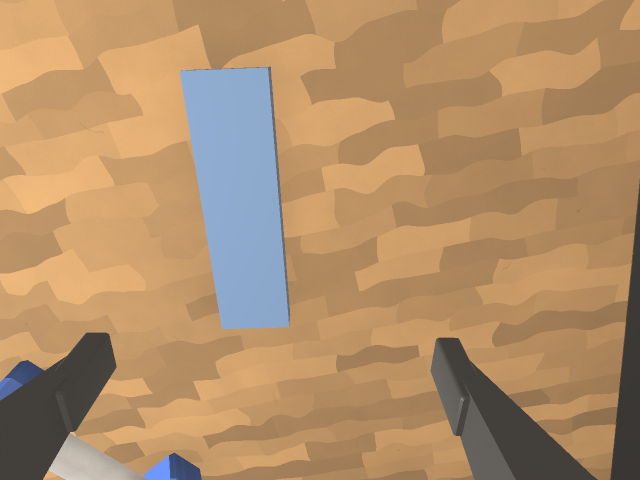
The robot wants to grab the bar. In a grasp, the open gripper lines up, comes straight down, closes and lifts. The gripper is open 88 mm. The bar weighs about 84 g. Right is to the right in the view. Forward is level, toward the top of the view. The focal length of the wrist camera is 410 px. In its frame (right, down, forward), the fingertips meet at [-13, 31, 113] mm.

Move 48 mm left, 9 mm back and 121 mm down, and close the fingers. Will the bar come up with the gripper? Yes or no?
No
